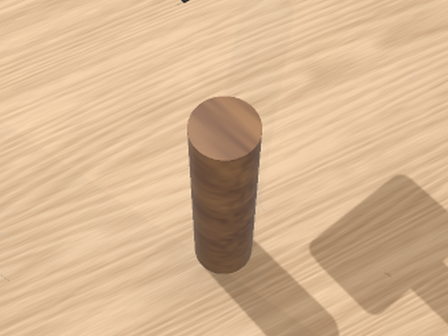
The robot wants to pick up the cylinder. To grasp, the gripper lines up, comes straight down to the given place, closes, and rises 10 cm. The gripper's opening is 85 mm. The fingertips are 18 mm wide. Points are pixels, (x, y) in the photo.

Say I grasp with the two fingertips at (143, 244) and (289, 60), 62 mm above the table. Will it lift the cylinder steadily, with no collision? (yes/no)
yes
